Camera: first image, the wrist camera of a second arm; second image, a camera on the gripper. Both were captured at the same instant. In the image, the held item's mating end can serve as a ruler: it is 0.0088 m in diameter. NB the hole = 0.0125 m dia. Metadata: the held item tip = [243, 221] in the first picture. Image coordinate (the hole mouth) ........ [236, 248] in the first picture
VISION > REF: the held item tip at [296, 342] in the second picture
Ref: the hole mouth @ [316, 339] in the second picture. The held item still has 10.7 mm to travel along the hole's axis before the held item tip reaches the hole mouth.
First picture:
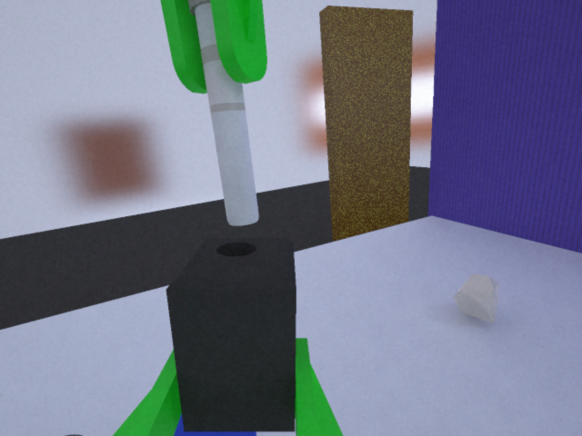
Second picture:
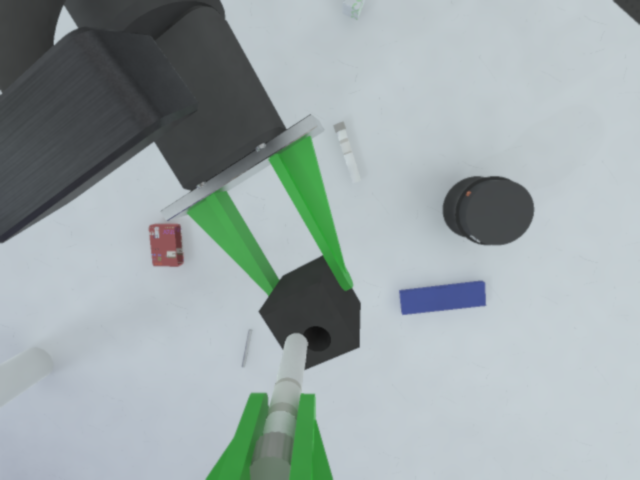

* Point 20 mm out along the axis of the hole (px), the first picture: [233, 184]
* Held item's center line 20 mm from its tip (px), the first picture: [233, 148]
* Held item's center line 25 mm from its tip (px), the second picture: [289, 382]
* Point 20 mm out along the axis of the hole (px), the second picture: [309, 367]
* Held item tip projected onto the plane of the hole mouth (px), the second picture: [301, 328]
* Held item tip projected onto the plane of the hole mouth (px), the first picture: [245, 257]
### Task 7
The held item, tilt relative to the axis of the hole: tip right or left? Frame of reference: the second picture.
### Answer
Left
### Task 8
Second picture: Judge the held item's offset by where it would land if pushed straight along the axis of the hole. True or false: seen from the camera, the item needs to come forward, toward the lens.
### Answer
False
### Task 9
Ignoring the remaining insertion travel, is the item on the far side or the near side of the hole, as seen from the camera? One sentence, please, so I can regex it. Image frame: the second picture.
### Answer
It is on the near side.
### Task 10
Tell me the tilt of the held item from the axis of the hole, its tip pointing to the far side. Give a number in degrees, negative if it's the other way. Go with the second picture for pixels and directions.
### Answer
3
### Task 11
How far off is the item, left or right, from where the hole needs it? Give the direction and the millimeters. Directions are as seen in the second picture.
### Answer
8 mm left
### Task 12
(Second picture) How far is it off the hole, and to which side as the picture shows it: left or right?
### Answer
8 mm to the left
